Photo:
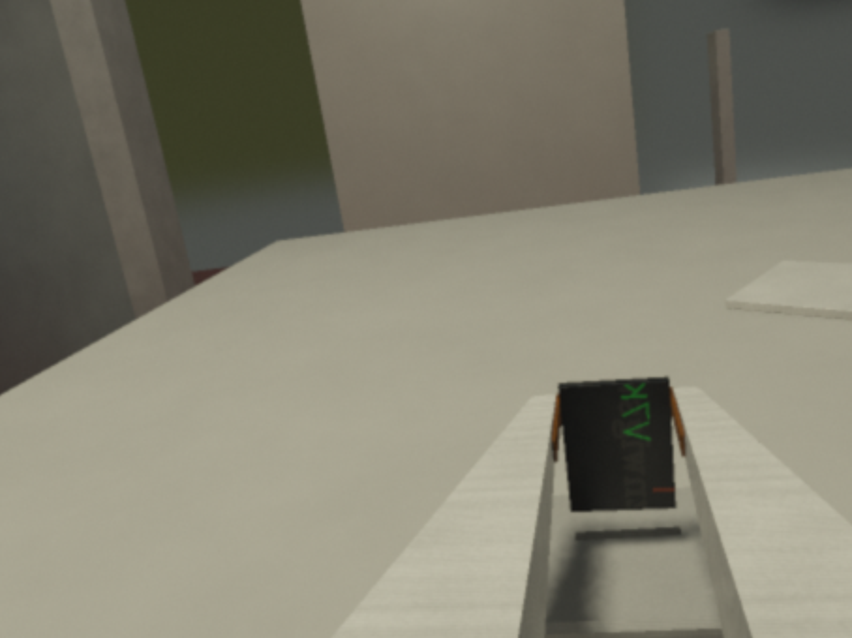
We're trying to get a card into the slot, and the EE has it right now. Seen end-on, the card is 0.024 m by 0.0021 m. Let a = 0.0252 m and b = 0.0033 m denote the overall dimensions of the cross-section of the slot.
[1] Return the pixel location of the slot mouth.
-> (627, 533)
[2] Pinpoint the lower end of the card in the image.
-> (622, 508)
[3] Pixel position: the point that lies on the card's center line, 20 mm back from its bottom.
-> (616, 430)
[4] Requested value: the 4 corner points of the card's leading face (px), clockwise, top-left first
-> (570, 507), (675, 503), (676, 509), (570, 513)
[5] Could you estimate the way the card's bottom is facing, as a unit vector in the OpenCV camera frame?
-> [0.10, 0.95, 0.28]
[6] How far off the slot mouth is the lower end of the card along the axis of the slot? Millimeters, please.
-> 10 mm
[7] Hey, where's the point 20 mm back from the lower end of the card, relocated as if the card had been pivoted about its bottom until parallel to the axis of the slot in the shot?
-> (614, 428)
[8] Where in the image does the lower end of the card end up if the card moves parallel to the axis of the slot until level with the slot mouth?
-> (626, 545)
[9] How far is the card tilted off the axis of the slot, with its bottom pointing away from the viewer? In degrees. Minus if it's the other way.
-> 3
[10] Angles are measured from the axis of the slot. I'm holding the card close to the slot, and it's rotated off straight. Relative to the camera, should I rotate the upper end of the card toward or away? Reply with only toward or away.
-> away
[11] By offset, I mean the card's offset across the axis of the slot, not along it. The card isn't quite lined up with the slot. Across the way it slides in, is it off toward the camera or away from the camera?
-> toward
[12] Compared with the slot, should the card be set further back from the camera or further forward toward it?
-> Further back
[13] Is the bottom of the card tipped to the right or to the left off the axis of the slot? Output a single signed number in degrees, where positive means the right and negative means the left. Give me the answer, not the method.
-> -1
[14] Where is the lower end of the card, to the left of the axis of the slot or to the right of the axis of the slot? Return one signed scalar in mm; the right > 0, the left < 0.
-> -1
